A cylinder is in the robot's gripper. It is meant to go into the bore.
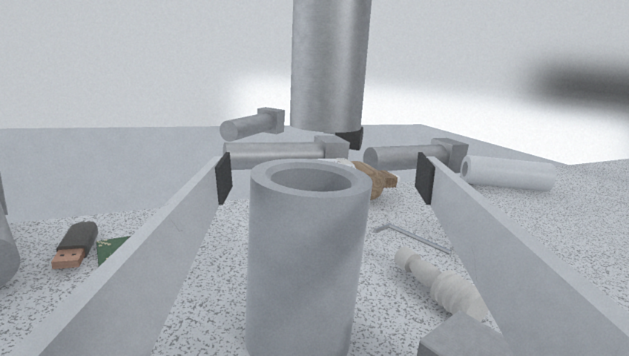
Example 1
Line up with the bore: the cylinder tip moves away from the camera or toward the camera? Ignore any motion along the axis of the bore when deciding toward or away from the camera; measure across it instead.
toward
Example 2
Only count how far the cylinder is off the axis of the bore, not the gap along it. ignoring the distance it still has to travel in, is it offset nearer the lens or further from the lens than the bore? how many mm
further from the lens, 5.2 mm
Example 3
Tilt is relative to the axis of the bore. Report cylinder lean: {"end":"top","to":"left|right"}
{"end":"top","to":"left"}
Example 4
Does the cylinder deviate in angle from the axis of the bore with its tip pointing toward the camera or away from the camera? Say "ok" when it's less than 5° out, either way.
ok
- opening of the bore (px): x=311, y=175
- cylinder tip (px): x=325, y=125
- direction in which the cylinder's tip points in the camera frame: [-0.05, 0.95, 0.29]
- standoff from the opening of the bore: 17.8 mm
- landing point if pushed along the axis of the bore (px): x=320, y=171
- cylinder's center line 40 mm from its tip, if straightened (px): x=336, y=7
